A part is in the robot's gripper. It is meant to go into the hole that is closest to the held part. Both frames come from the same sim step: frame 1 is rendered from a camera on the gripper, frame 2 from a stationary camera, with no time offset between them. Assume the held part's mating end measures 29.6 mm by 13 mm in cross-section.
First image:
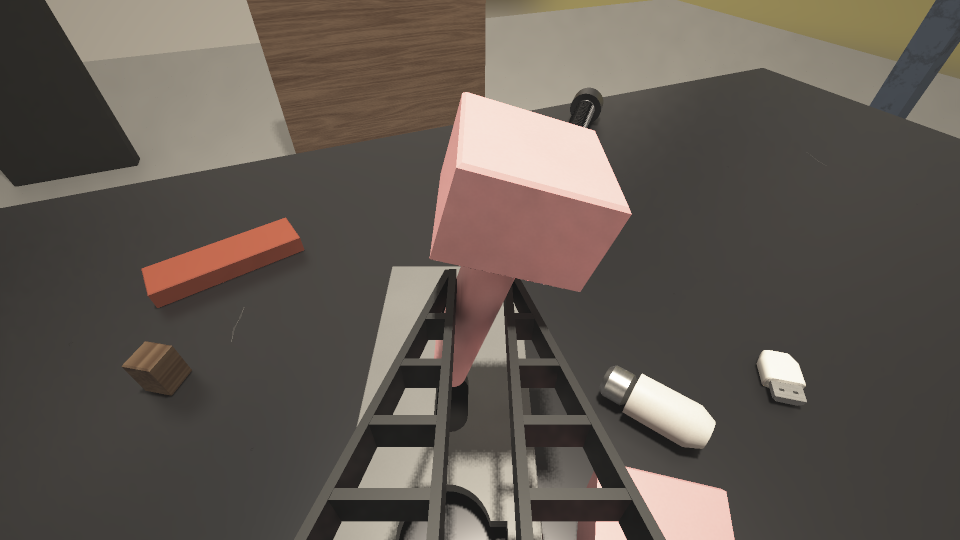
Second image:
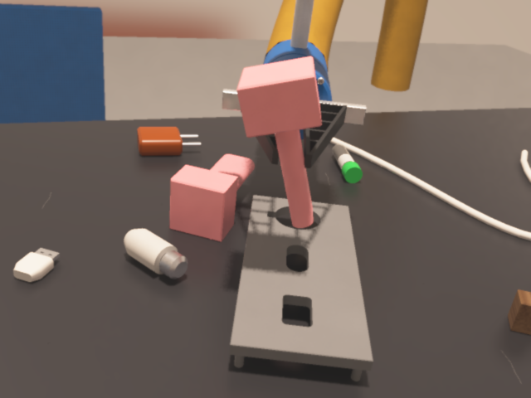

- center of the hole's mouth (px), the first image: [451, 398]
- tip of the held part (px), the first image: [450, 353]
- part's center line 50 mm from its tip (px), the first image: [488, 264]
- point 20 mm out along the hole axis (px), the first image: [449, 373]
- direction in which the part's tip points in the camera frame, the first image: [-0.29, 0.70, 0.65]
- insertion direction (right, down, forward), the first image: [0.00, 0.73, 0.68]
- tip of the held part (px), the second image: [302, 215]
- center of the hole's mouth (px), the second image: [297, 257]
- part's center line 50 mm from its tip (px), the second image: [289, 142]
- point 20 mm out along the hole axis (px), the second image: [301, 232]
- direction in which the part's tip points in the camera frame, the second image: [0.19, 0.87, 0.45]
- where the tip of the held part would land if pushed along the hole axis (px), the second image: [296, 258]
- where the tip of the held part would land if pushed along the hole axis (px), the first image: [454, 396]
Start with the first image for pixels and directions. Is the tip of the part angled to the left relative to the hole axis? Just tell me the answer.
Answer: yes
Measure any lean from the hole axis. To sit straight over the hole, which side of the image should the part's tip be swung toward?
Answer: Right
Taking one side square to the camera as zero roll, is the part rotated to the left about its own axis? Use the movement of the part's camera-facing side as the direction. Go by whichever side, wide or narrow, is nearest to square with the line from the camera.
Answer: no
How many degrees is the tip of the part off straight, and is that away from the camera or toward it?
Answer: 2°, away from the camera
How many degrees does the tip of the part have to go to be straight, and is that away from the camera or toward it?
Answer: 2°, toward the camera
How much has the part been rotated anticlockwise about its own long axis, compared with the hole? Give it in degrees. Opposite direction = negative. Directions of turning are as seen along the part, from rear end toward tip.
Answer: 0
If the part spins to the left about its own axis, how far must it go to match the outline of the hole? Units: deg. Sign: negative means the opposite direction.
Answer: 0
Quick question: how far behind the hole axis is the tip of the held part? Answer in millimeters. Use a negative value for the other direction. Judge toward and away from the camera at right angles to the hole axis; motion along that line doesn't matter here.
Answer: +0.6
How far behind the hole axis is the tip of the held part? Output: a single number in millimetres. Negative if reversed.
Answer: +0.6
